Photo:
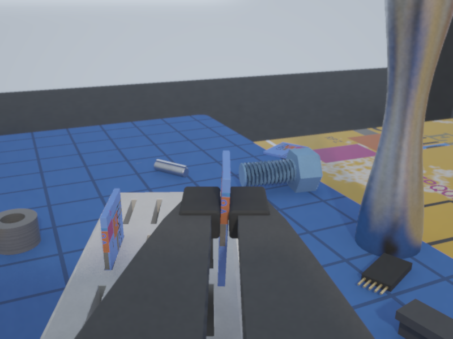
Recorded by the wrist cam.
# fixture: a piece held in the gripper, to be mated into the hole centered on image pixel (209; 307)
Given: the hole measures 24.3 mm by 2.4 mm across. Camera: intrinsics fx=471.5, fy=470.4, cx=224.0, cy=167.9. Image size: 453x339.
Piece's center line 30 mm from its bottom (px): (226, 170)
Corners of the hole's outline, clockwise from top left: (206, 283), (213, 283), (214, 335), (205, 335)
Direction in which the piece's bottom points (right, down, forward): [-0.04, 0.94, 0.34]
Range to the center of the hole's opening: 14.3 cm
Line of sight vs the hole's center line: 53°
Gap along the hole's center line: 9.9 mm
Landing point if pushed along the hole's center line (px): (221, 291)
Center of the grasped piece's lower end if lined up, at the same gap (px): (209, 278)

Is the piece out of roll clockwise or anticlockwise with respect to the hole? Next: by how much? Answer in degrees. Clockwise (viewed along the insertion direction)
Clockwise, 2°

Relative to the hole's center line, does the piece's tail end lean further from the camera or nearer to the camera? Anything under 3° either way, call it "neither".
neither

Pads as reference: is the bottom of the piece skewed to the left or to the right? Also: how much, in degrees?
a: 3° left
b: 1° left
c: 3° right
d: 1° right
a

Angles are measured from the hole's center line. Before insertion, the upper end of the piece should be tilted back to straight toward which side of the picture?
Left

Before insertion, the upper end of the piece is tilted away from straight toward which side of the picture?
Right

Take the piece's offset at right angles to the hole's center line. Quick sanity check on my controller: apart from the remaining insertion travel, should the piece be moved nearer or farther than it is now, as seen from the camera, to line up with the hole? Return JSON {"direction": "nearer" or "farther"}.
{"direction": "nearer"}
